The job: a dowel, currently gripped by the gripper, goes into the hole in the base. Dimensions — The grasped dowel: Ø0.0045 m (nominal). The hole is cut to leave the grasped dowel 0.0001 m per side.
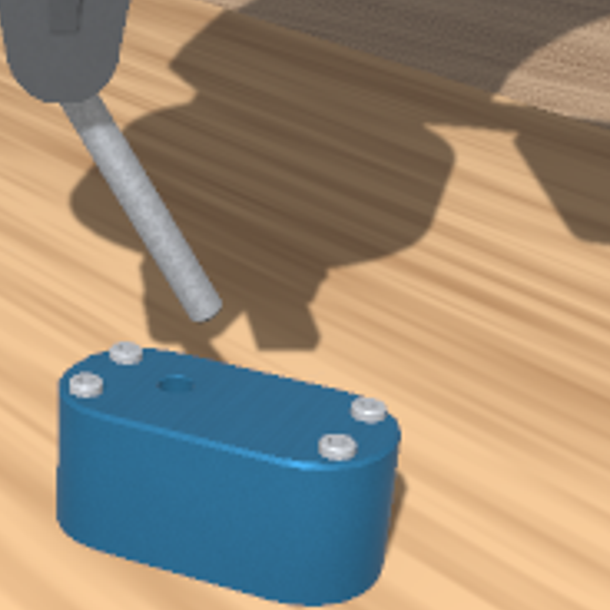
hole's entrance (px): [176, 384]
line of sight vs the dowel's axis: 67 degrees
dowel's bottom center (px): [208, 314]

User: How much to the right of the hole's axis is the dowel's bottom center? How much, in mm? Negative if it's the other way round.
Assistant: 3.7

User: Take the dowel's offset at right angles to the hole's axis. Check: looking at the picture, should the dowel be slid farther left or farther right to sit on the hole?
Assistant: Farther left
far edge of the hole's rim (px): [176, 376]
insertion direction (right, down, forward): [-0.03, 0.85, 0.52]
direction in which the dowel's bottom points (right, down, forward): [0.50, 0.72, 0.48]
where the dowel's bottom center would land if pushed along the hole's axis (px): [204, 384]
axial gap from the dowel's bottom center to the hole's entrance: 9.7 mm
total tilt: 32 degrees
